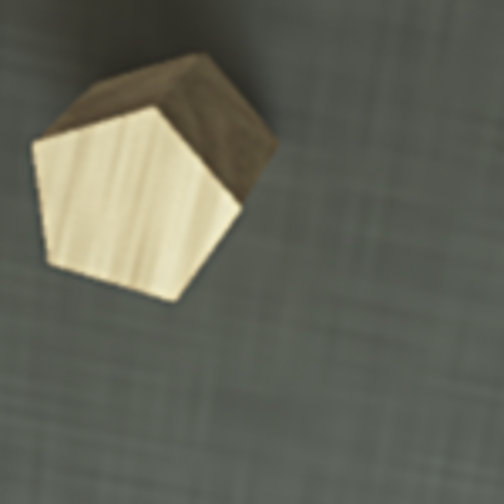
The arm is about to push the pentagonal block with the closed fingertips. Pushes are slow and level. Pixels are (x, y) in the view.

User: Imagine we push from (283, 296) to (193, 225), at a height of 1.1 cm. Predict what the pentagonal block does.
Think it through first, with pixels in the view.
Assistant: In the view, it goes mostly left.
The center of mass is at (157, 171). Projected to the push's height, it's at (169, 156).
The push's line passes below the center of mass.
Pushing left, below the center of mass, turns it clockwise.
Answer: It slides, and turns clockwise by about 15° (seen from above).
